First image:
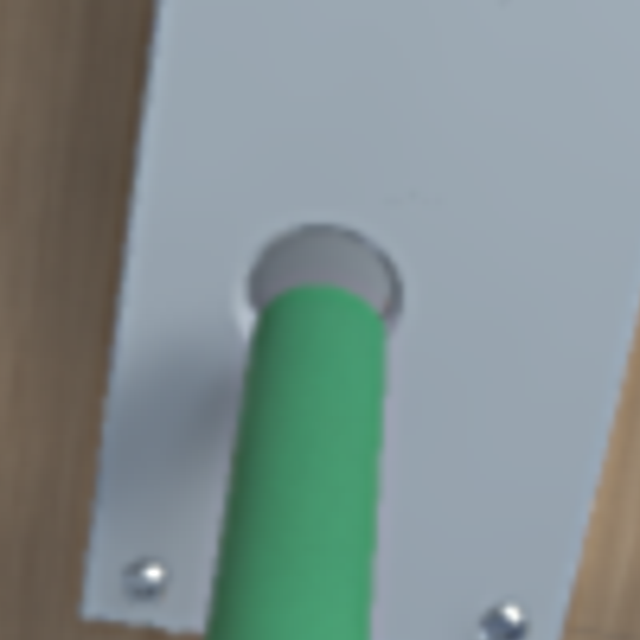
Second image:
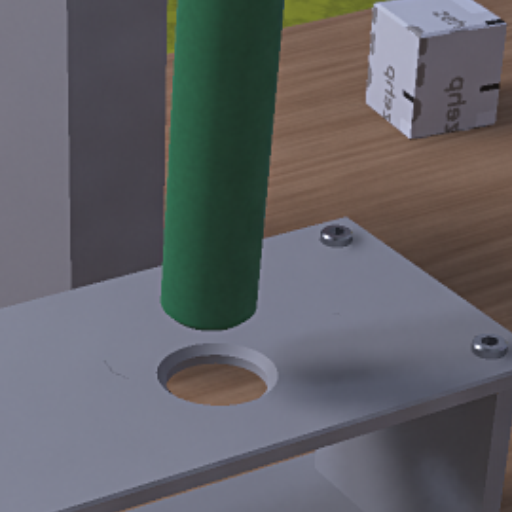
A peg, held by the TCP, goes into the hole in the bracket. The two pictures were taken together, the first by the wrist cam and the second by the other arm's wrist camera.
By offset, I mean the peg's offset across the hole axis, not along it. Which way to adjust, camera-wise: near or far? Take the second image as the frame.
Far.
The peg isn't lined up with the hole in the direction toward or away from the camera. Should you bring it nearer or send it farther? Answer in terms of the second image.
Farther
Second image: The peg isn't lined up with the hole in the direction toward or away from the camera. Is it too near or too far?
Too near
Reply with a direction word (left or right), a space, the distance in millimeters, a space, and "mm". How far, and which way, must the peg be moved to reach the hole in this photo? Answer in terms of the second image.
right 1.3 mm
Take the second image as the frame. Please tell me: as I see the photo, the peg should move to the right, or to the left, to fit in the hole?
To the right
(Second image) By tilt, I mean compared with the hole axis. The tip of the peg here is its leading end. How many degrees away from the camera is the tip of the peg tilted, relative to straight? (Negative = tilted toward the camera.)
2°
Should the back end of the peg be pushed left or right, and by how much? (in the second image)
Left, 2°
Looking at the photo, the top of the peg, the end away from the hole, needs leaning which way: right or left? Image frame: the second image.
left
